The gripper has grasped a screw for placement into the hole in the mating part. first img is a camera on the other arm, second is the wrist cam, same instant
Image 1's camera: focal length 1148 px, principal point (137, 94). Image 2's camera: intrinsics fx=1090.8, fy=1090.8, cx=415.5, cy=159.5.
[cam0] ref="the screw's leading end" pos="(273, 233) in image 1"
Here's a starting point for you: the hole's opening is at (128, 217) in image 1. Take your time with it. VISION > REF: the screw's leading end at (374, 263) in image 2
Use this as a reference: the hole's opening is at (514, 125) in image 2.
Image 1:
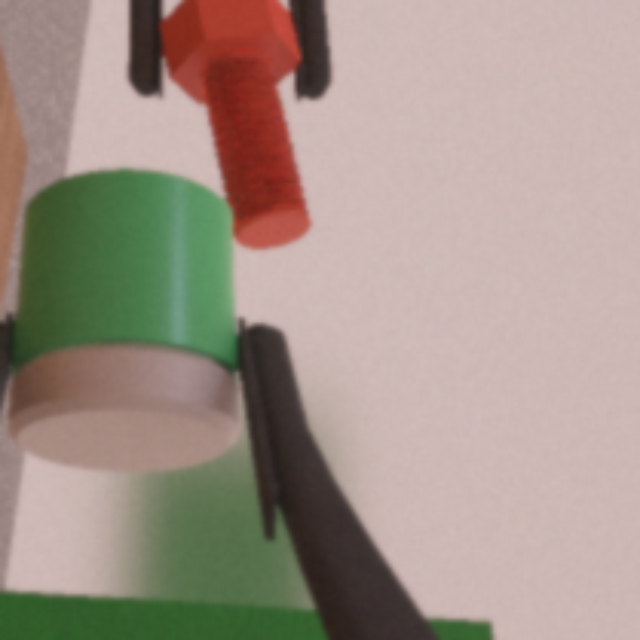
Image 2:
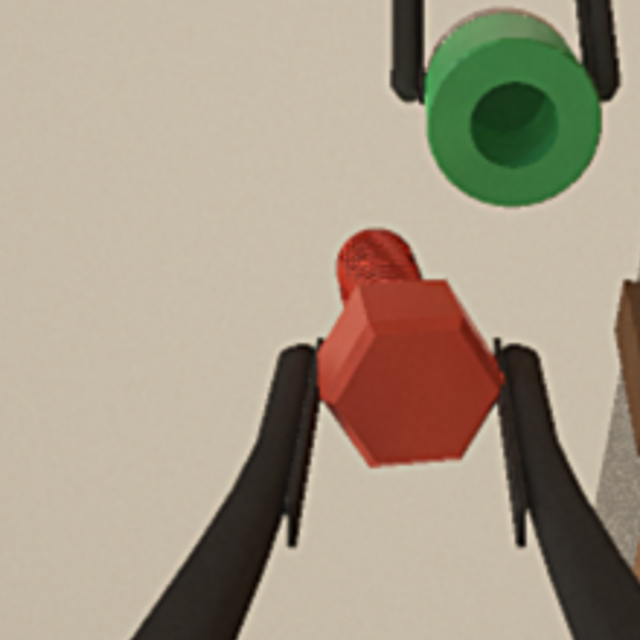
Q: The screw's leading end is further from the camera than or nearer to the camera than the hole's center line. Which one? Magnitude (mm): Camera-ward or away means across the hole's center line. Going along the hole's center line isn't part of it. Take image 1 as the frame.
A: 17 mm further

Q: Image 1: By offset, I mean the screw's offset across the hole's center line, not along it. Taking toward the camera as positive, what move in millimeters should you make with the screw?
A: 17 mm

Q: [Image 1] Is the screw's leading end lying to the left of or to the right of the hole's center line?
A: right

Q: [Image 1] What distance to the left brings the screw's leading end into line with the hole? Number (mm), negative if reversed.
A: 16

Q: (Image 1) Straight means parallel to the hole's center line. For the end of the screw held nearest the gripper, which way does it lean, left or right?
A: left

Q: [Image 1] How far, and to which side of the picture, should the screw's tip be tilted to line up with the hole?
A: 9° to the left

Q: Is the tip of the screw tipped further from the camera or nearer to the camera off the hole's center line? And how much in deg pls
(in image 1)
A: 1° further
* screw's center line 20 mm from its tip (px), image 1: (241, 95)
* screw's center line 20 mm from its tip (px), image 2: (397, 334)
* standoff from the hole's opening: 6 mm
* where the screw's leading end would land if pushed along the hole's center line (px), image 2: (376, 244)
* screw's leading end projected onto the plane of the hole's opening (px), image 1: (275, 281)
